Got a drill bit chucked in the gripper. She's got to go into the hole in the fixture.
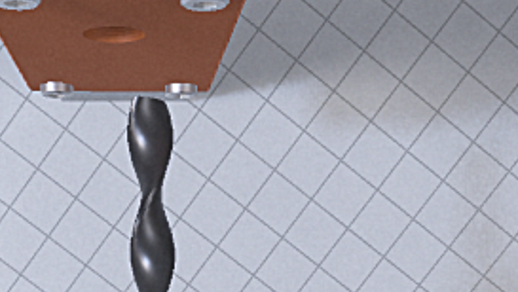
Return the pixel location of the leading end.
(149, 100)
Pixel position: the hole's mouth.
(113, 34)
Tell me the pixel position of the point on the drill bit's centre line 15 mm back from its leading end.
(151, 206)
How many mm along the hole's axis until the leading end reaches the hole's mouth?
8.1 mm
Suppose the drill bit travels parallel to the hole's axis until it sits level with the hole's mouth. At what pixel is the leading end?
(149, 41)
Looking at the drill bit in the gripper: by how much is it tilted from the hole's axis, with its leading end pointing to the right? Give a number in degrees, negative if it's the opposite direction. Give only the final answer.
-1
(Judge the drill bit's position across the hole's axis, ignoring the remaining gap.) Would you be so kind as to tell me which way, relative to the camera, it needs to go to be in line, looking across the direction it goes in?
Toward the camera
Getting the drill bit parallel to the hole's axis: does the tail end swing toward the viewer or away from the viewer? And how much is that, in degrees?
3 deg away
